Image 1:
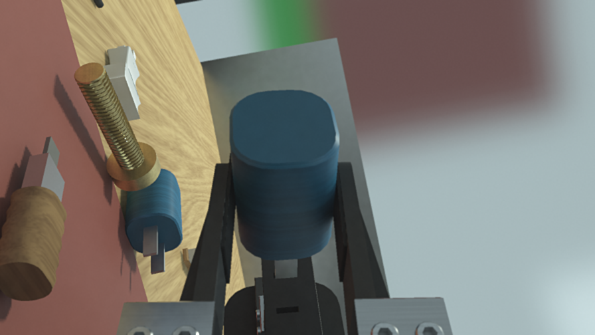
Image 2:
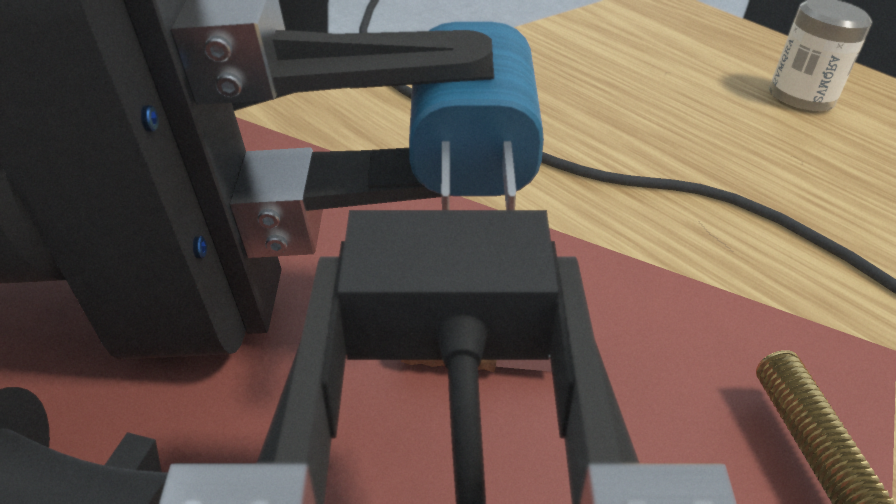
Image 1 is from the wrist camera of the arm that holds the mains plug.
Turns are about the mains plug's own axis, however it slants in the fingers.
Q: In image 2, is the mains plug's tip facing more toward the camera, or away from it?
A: toward
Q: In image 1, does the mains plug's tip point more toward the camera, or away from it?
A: away
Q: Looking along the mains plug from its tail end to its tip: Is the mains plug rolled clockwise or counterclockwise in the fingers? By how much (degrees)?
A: counterclockwise, 4.2°
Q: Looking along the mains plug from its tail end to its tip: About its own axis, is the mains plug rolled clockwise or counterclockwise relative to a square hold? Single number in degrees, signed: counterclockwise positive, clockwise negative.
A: 4.2
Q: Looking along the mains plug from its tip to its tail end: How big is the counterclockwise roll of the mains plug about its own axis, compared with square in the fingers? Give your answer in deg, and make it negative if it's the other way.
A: -4.2
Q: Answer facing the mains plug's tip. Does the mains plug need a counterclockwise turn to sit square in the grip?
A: yes
